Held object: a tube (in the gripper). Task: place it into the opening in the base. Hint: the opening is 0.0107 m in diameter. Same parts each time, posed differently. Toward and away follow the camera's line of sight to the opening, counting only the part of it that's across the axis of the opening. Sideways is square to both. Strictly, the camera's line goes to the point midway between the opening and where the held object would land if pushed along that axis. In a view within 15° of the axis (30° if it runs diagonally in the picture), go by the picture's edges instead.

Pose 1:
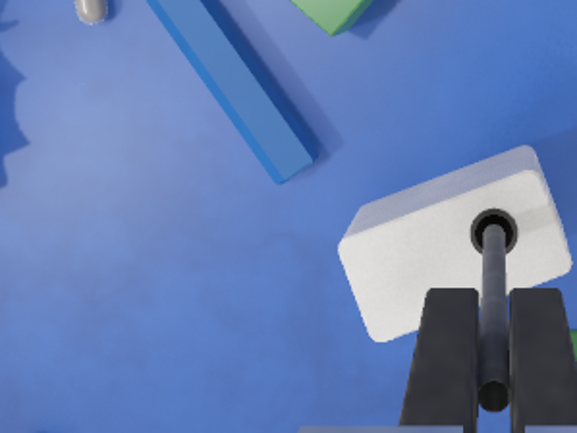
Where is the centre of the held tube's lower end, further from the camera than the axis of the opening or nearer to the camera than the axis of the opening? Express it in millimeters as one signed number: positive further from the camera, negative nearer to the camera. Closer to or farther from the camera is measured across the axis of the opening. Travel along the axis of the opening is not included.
0
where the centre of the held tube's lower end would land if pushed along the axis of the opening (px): (494, 233)
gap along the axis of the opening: 1 mm

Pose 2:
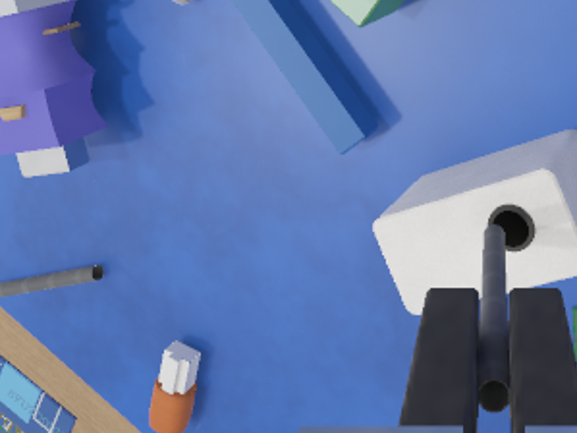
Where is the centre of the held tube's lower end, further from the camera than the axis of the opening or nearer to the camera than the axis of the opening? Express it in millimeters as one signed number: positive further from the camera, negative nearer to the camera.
4
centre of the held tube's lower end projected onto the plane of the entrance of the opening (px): (496, 232)
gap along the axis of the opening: 2 mm

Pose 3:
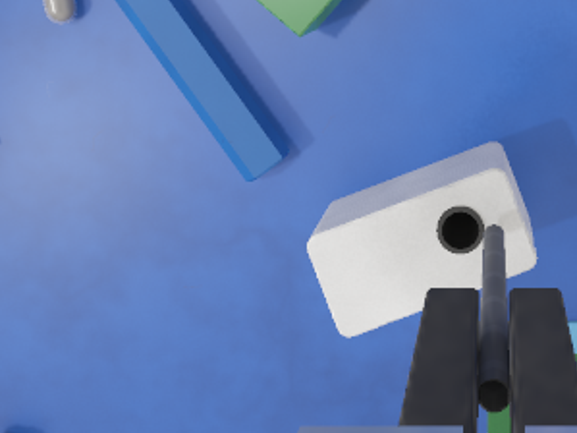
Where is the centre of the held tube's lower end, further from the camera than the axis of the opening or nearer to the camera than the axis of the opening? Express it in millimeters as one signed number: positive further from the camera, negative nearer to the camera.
-1
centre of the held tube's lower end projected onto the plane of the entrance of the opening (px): (493, 228)
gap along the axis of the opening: 5 mm

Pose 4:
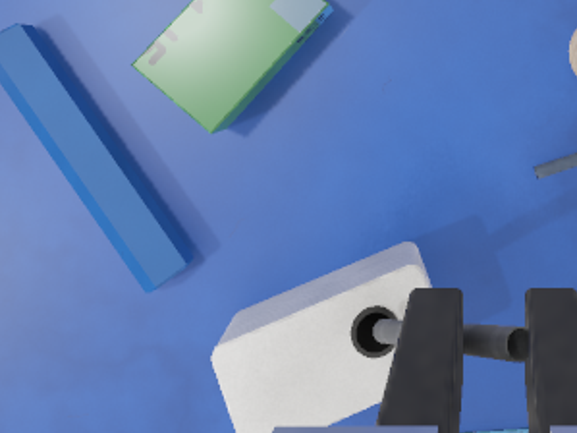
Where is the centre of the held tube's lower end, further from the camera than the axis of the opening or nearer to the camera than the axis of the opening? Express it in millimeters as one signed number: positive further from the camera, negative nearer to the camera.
-3
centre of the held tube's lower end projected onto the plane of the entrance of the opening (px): (383, 321)
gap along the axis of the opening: 9 mm

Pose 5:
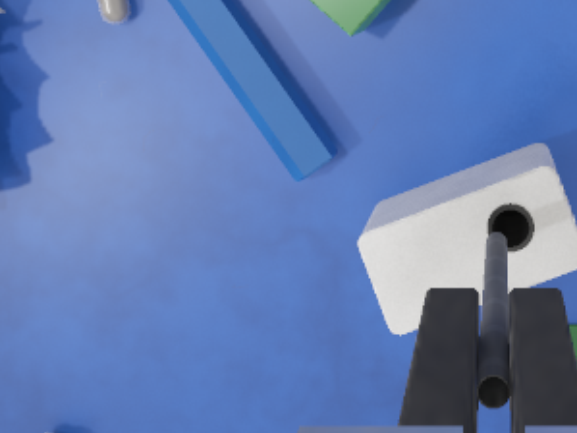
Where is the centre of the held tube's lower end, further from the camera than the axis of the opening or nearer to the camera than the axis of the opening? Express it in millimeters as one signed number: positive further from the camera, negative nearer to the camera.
2
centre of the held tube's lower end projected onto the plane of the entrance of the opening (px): (496, 235)
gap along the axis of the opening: 6 mm

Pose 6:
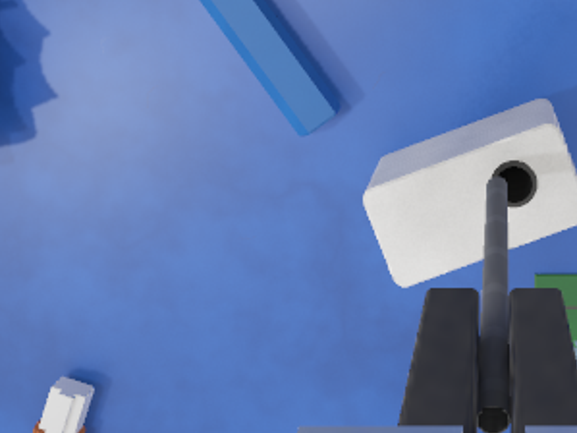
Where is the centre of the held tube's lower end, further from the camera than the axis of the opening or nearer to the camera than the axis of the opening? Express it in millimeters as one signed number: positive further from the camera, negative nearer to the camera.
-3
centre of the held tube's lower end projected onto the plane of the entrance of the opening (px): (496, 175)
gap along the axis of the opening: 10 mm

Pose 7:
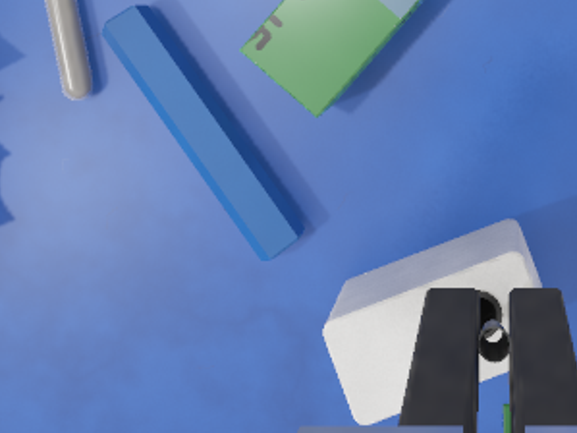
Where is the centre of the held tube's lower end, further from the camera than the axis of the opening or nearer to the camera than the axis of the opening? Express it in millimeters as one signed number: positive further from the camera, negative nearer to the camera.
1
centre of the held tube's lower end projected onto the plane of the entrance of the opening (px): (492, 320)
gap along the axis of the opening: 8 mm

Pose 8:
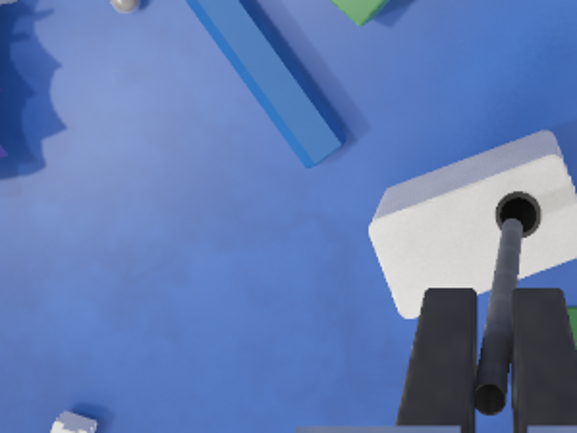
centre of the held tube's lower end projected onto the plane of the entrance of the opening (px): (511, 216)
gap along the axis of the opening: 11 mm
